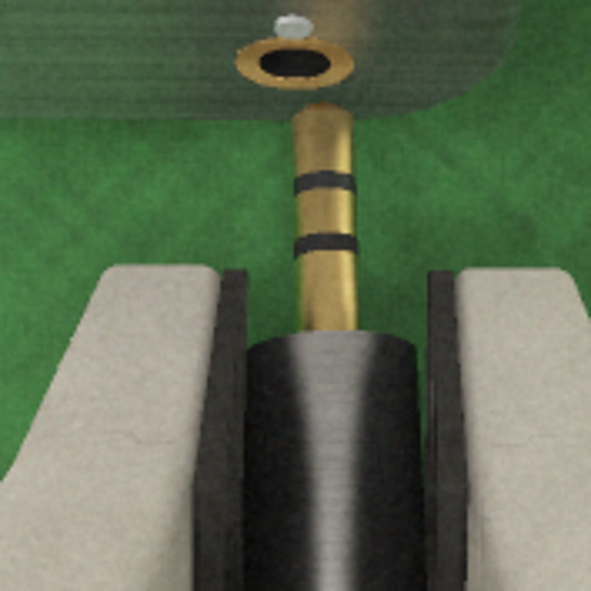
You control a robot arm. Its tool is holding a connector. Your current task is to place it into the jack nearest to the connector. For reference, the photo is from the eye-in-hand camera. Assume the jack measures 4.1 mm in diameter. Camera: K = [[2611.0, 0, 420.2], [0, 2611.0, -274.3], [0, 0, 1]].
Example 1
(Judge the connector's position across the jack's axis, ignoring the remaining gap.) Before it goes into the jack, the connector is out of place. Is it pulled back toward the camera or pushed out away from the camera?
Pushed out
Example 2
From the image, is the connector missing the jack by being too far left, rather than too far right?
No
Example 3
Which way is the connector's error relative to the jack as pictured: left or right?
Right
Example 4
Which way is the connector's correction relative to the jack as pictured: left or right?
Left
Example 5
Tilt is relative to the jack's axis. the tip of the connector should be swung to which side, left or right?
right
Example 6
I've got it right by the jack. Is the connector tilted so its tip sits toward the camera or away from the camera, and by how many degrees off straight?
Tip toward the camera, 4°
